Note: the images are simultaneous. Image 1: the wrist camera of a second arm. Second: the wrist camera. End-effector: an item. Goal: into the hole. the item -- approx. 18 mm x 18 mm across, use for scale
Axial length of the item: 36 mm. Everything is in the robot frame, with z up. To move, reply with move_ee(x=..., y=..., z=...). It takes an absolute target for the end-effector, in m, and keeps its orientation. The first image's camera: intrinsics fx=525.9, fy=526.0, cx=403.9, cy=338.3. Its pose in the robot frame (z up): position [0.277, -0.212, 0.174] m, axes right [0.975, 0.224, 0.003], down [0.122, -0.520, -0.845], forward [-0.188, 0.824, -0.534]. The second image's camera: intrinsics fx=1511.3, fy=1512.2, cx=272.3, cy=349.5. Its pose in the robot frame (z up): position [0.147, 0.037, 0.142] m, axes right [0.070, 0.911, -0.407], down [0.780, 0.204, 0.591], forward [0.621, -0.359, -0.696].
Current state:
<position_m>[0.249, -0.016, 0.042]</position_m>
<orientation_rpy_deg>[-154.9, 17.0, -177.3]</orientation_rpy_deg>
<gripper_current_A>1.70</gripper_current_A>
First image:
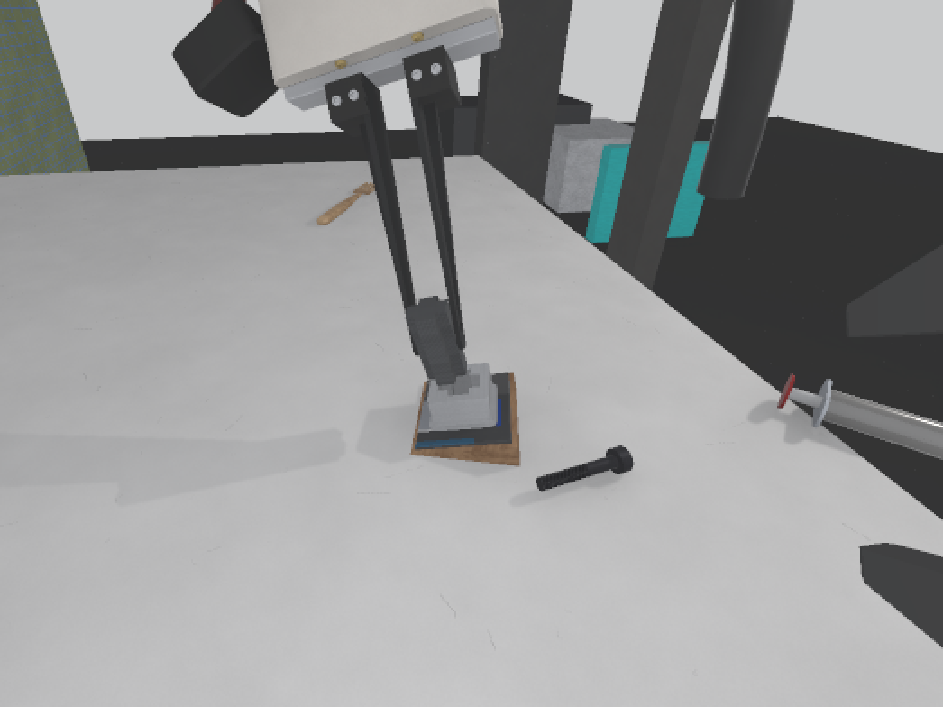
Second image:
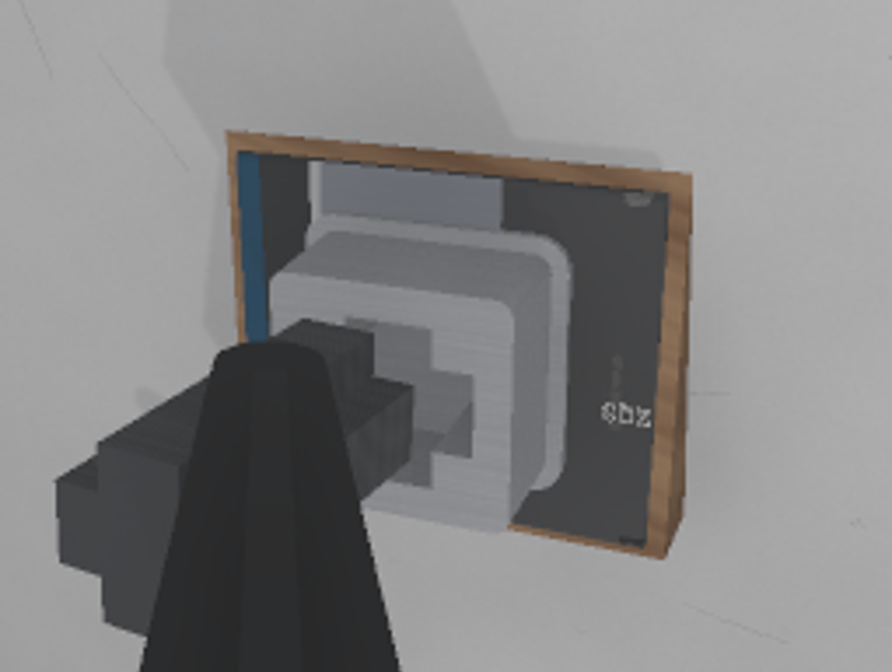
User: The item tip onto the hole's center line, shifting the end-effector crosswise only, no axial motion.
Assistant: move_ee(x=0.252, y=-0.013, z=0.043)
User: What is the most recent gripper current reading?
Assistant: 1.70 A
